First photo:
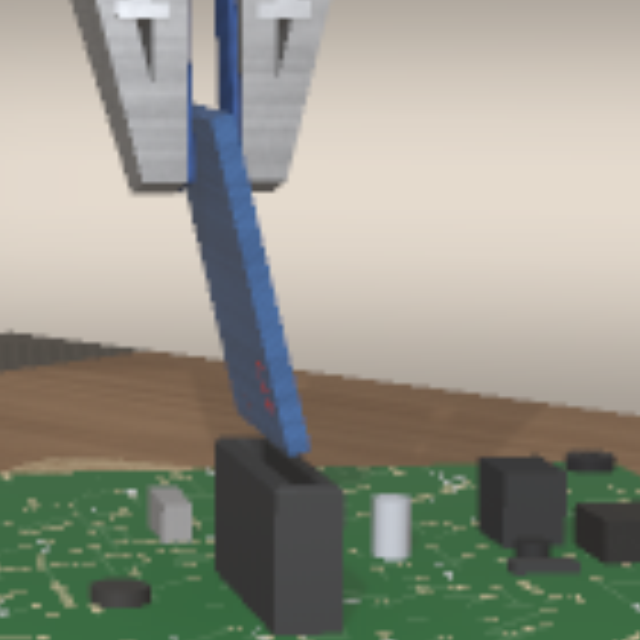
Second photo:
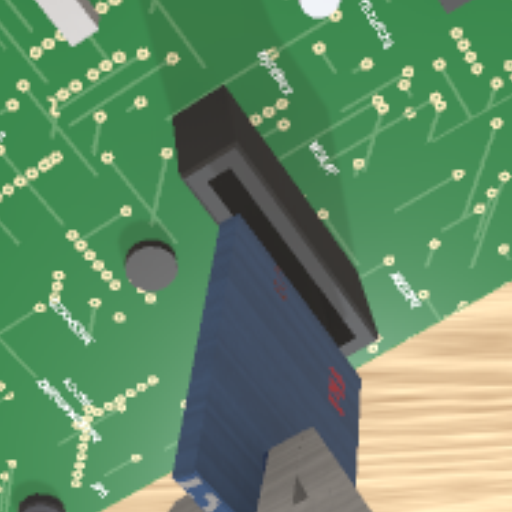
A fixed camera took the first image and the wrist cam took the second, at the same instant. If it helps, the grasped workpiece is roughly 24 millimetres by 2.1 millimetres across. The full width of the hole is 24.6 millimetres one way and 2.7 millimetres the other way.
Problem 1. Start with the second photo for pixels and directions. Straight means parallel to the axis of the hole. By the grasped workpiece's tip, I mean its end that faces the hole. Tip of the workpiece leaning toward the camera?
Yes
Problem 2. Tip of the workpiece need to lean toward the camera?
No
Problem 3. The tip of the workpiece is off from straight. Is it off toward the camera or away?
toward
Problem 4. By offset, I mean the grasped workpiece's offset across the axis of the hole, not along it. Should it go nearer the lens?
Yes
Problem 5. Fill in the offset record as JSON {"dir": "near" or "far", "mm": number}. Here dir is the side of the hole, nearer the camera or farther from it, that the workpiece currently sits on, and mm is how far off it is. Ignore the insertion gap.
{"dir": "far", "mm": 2.7}
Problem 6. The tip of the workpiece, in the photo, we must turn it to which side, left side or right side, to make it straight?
left
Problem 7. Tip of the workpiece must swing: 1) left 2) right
1
